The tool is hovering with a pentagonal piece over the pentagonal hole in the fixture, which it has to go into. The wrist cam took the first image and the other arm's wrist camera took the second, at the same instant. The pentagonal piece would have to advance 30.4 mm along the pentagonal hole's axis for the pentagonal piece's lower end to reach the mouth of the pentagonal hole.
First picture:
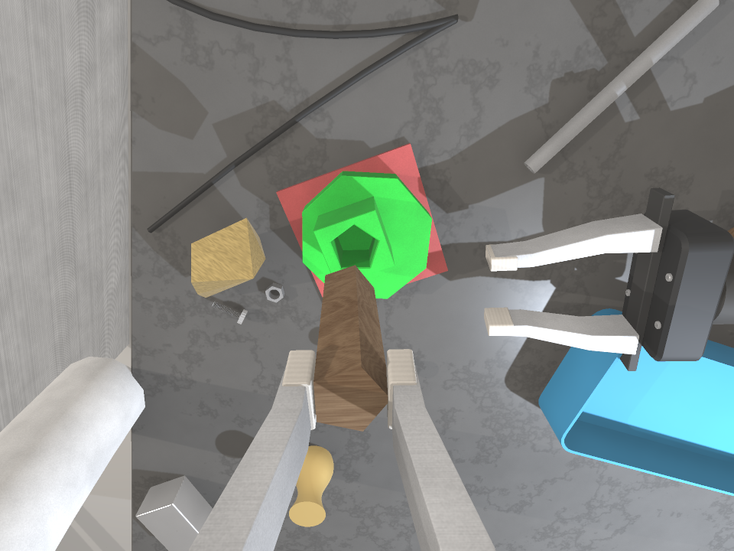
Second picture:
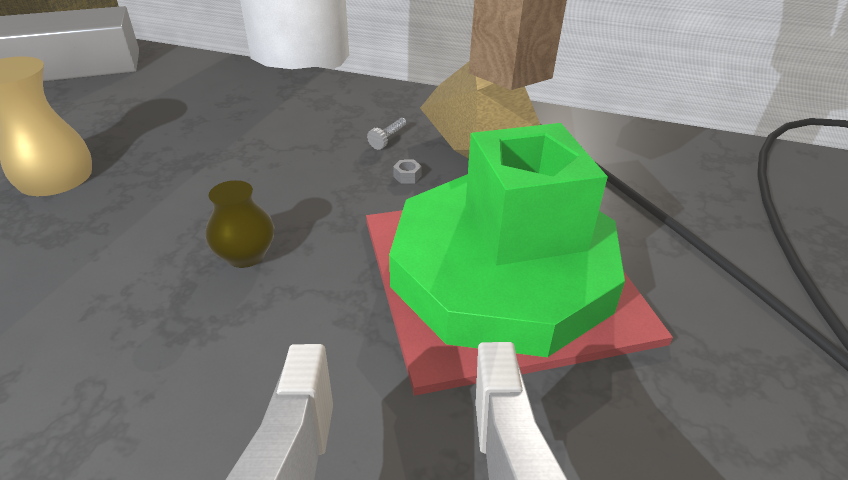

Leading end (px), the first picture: (347, 288)
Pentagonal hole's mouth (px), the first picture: (354, 249)
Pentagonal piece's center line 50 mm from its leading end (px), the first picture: (348, 334)
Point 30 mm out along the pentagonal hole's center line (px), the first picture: (354, 267)
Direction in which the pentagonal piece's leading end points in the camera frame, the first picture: [-0.05, -0.39, 0.92]
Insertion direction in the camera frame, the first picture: [-0.01, -0.40, 0.91]
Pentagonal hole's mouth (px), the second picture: (535, 152)
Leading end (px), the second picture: (510, 69)
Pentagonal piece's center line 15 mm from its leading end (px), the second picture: (515, 27)
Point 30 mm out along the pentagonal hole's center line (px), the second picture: (547, 77)
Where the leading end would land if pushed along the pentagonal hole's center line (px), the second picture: (501, 145)
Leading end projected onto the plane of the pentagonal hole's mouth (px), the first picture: (349, 268)
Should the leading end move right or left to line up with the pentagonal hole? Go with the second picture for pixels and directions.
Right
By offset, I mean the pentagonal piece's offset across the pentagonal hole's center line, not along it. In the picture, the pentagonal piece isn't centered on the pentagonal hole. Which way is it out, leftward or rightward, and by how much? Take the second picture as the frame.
Leftward, 13 mm
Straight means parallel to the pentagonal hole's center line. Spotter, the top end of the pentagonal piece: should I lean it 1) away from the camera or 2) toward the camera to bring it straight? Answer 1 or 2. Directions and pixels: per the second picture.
1
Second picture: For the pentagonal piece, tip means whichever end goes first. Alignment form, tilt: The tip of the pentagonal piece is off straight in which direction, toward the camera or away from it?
The tip is off straight by 2° away from the camera.
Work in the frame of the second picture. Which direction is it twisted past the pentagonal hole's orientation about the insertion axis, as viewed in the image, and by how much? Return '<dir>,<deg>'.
clockwise,19
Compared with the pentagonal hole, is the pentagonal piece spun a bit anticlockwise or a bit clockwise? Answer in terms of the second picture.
clockwise
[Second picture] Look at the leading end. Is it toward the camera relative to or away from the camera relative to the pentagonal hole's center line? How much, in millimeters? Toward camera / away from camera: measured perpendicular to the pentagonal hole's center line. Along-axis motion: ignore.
Away, 3 mm
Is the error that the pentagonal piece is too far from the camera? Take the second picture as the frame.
Yes
